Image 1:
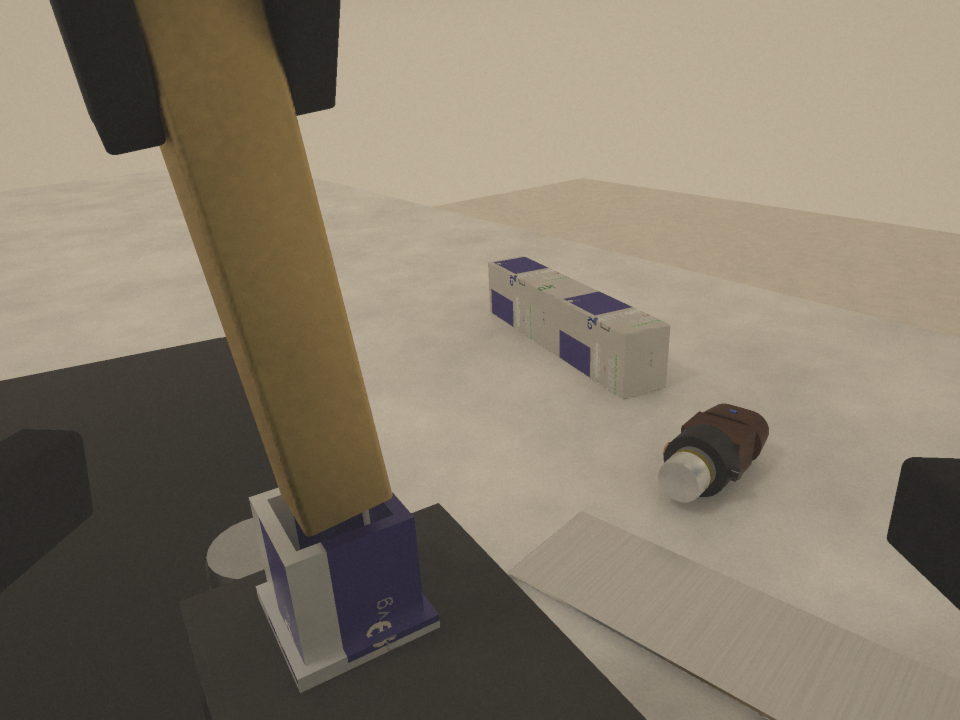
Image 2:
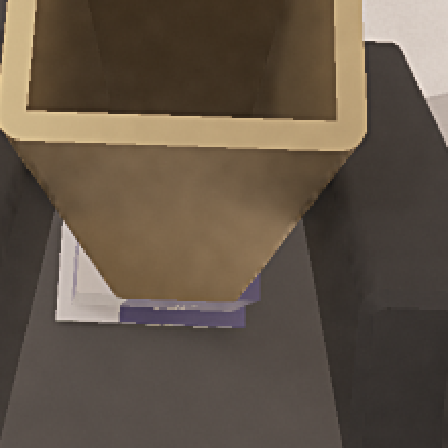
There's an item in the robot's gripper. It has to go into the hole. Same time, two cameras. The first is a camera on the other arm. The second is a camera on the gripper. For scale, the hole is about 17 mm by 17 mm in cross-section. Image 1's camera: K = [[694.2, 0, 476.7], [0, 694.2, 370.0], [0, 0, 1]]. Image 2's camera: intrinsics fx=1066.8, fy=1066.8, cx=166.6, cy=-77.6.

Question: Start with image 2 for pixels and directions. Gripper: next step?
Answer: Tilt the item's top 7° to the right, pivoting on its tip. Move the item 4.4 mm toward the top of the picture. Then slide it straight in.
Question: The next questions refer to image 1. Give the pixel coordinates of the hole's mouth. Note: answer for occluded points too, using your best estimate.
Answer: [328, 506]
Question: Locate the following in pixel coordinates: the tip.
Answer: [335, 494]
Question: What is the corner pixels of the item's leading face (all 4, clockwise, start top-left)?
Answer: [279, 491], [359, 456], [394, 496], [307, 538]
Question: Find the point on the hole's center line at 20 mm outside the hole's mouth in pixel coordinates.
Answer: [312, 405]
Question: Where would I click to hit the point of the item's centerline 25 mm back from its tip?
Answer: [295, 362]
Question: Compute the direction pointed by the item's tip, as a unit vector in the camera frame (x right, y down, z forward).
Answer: [0.14, 0.87, 0.47]
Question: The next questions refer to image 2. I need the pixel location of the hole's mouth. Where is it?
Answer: [171, 202]
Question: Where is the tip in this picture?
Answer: [177, 233]
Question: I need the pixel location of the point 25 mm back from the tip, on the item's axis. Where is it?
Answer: [178, 200]
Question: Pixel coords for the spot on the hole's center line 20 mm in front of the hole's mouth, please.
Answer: [192, 173]
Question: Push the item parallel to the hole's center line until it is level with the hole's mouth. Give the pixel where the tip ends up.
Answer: [173, 239]
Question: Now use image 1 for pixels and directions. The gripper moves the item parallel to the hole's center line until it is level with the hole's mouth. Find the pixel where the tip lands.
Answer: [339, 519]
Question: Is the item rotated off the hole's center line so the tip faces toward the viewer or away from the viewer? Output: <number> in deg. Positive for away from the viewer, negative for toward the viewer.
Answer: 2
